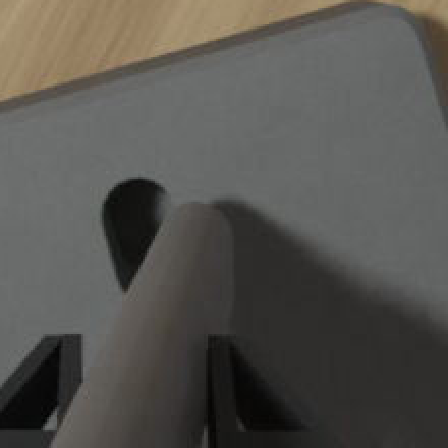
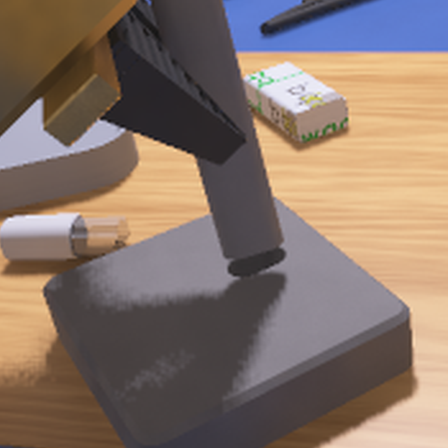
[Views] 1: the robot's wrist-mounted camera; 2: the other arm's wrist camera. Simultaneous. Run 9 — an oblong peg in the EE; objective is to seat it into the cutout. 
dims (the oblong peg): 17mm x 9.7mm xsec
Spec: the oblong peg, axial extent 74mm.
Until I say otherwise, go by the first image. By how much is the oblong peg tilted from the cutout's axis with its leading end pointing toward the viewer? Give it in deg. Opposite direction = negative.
1

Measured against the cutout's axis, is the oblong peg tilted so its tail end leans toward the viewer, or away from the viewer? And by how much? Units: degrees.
Away, 1°
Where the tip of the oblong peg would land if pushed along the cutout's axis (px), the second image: (258, 273)

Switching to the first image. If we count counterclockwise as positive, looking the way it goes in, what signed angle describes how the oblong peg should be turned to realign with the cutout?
16°

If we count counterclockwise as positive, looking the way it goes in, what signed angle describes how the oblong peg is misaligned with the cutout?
-16°
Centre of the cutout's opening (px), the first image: (145, 242)
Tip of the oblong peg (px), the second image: (253, 247)
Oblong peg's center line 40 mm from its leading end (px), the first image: (143, 416)
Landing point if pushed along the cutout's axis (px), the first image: (191, 248)

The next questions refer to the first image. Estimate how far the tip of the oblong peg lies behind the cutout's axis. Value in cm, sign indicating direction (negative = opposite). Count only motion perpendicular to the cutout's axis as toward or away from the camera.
0.18

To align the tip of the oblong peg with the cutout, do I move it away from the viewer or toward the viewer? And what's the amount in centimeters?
Toward, 0.18 cm
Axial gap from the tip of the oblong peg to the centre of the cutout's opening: 0.88 cm

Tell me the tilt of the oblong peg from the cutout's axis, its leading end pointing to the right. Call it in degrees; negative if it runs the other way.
11

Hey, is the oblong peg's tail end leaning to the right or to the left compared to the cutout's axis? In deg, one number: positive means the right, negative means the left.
-11
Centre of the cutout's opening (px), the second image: (256, 260)
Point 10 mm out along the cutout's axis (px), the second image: (251, 231)
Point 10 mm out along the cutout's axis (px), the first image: (147, 263)
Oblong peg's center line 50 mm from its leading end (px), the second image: (205, 68)
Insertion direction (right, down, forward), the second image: [0.09, 0.83, 0.56]
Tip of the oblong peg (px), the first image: (196, 267)

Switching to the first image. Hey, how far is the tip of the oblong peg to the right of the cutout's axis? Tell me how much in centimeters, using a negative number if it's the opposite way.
0.62

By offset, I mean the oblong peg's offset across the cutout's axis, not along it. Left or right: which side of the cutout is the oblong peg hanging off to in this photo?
right
